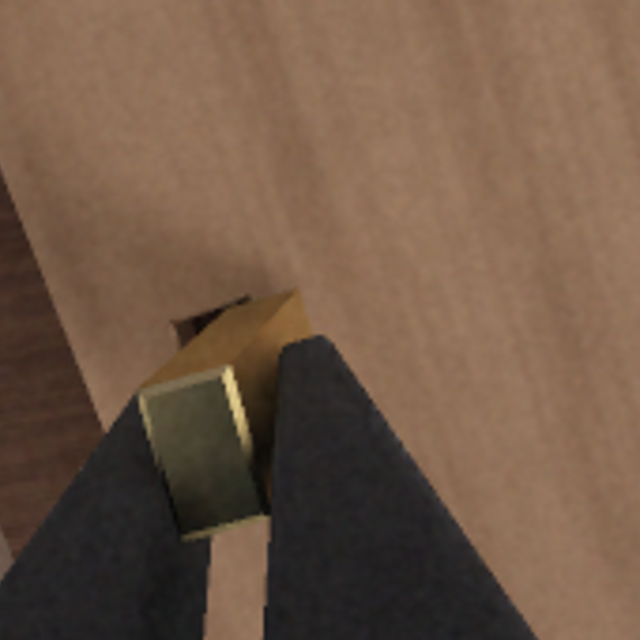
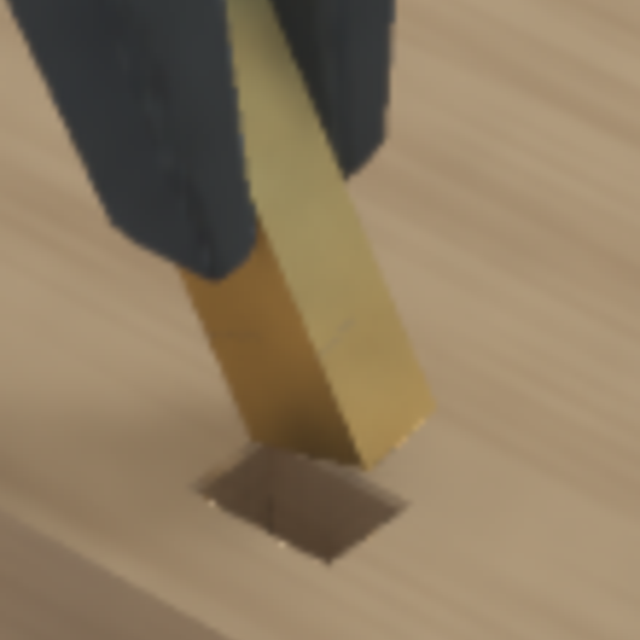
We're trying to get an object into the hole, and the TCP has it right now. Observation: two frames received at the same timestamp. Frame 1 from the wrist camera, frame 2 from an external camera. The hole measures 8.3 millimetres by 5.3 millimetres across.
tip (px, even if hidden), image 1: [281, 353]
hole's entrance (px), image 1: [229, 365]
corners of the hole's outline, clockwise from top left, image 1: [173, 326], [246, 300], [283, 403], [212, 428]
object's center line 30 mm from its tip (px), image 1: [203, 454]
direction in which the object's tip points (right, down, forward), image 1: [0.11, 0.00, 0.99]
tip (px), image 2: [346, 431]
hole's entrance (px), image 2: [298, 496]
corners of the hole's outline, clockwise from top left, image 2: [195, 487], [270, 433], [401, 504], [327, 560]
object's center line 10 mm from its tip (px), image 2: [276, 263]
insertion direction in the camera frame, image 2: [-0.03, 0.82, 0.57]
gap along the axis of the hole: 1.5 mm
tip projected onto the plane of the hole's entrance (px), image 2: [347, 456]
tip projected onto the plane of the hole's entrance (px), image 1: [278, 344]
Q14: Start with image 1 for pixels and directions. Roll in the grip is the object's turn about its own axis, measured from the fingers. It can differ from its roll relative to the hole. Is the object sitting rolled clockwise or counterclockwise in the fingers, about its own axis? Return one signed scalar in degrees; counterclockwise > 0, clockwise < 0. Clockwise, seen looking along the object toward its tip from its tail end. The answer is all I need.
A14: 0
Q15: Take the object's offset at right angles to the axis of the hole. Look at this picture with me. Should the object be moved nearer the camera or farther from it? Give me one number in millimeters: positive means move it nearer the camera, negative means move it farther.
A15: -0.7 mm
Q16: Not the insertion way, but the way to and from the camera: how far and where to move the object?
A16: 0.7 mm farther from the camera
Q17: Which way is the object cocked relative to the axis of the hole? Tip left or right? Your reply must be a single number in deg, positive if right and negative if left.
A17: 10
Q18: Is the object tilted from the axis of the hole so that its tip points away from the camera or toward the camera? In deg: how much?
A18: away, 17 degrees
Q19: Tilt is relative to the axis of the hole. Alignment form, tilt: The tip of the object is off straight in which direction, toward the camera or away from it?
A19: The tip is off straight by 17° away from the camera.
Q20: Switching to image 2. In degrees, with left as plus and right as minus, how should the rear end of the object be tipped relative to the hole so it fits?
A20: -19°
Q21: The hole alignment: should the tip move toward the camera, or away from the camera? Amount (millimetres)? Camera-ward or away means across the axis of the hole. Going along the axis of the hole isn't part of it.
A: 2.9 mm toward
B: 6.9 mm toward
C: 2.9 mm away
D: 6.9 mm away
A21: A
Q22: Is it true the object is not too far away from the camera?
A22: No
